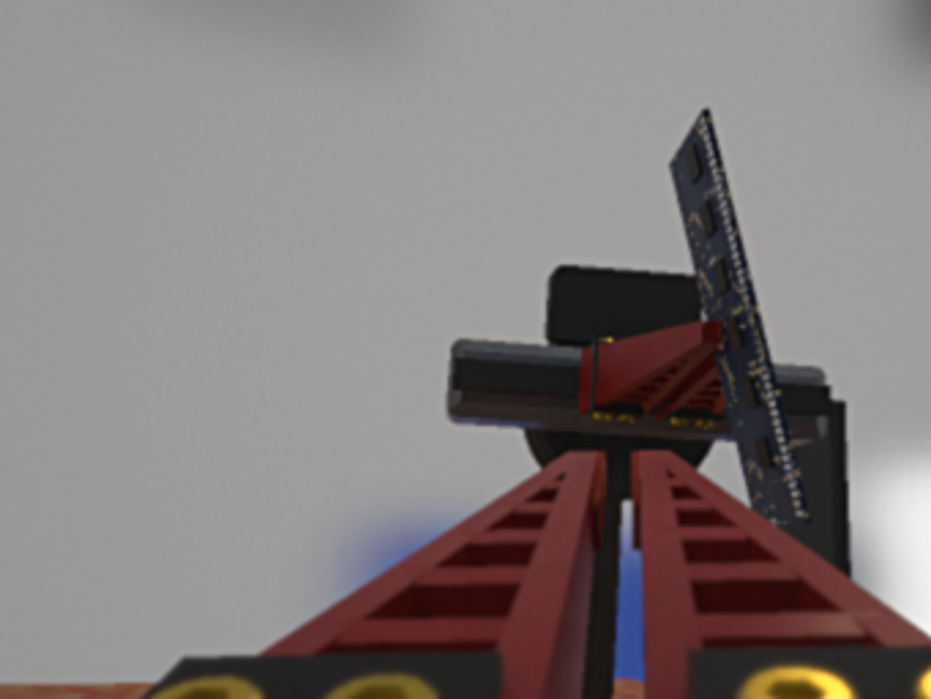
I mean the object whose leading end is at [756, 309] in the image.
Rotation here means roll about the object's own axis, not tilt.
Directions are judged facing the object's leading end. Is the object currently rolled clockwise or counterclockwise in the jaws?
Counterclockwise

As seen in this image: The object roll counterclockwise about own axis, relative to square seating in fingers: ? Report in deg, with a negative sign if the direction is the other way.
15.7
